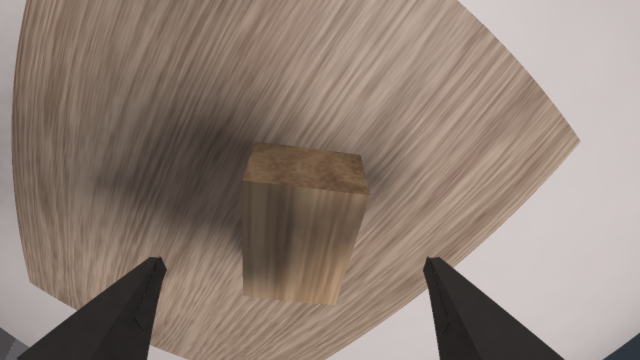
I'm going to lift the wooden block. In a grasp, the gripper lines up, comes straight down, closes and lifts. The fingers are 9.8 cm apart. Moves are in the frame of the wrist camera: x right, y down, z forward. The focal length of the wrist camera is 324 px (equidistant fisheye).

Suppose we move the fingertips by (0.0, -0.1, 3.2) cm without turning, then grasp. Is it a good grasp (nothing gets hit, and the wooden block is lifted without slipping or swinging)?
Yes
